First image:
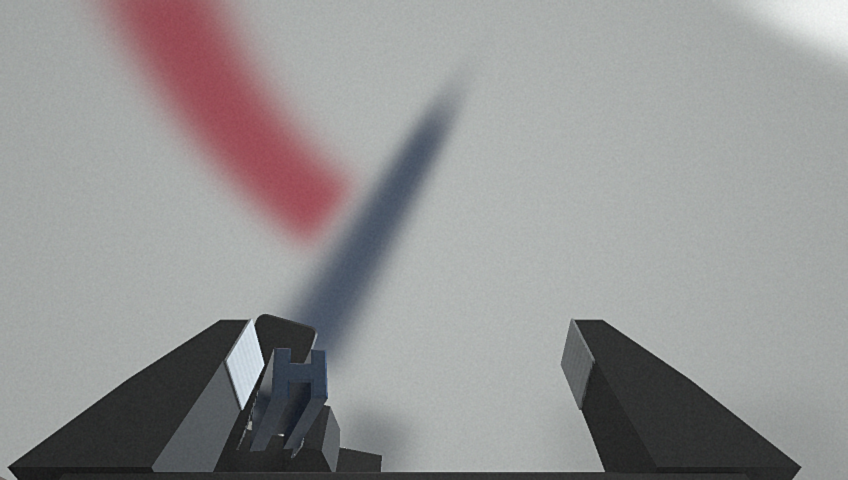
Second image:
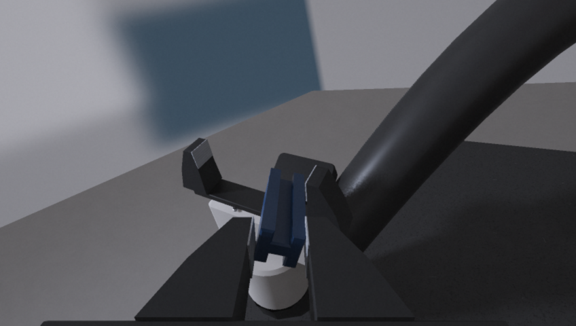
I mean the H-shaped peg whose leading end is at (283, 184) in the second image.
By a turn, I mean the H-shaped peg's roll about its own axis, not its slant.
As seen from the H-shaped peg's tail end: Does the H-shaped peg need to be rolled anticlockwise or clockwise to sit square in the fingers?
Anticlockwise
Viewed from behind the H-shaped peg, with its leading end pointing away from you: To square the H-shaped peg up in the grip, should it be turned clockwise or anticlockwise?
Anticlockwise
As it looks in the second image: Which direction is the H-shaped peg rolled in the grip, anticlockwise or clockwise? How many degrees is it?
Clockwise, 13°
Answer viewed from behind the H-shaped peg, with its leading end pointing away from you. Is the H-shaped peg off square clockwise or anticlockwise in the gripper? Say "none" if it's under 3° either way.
Clockwise
